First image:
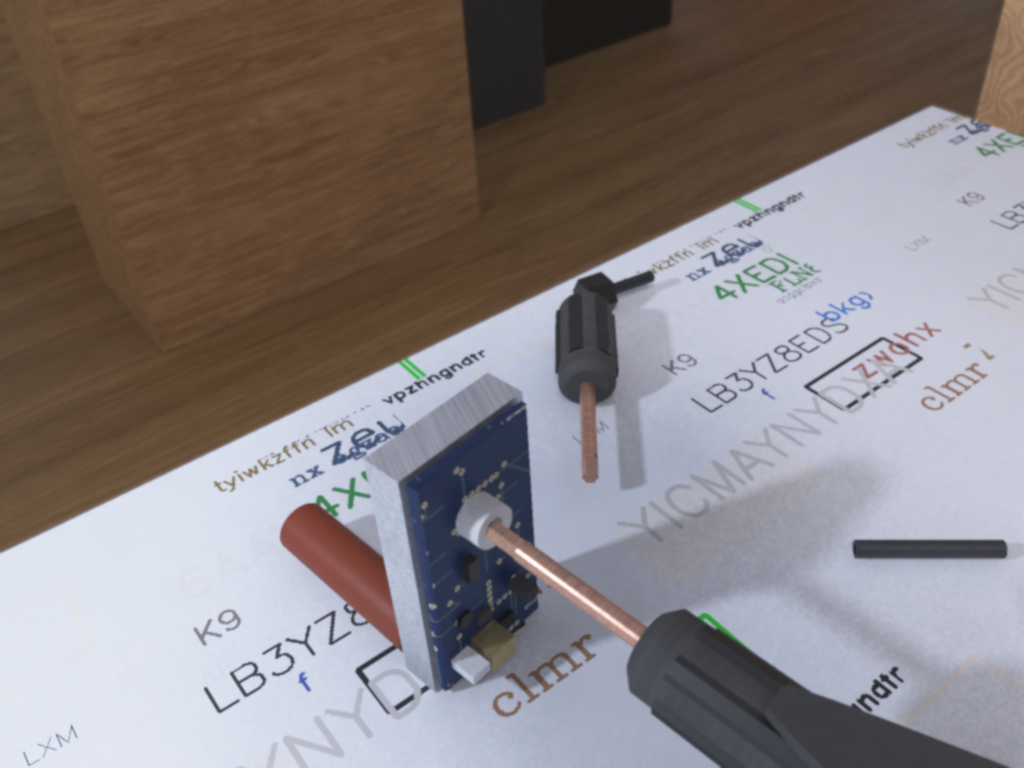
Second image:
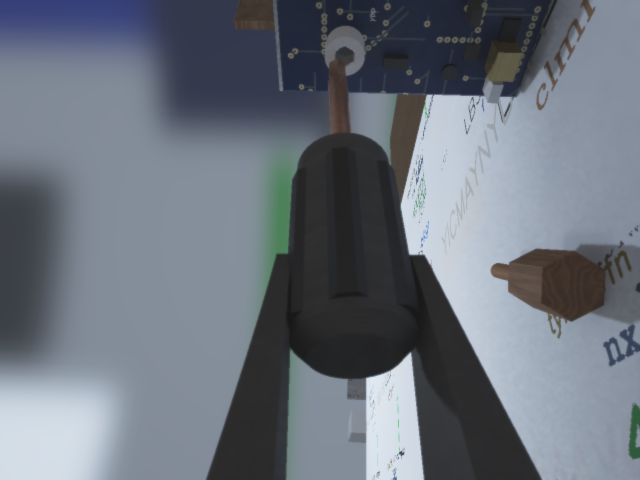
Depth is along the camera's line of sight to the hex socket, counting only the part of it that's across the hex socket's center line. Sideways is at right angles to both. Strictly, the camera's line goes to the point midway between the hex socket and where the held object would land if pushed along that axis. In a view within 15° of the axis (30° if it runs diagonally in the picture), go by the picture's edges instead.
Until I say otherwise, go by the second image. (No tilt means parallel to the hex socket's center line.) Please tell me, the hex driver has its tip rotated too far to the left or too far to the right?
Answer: Too far to the left.

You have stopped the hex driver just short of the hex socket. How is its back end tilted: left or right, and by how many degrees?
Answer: Right, 4°

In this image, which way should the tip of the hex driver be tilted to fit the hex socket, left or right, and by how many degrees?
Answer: Right, 4 degrees

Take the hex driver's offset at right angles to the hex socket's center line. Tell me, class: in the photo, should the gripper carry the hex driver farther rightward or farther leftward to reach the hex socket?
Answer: It should carry it farther rightward.

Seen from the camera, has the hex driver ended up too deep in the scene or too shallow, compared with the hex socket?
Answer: Too deep
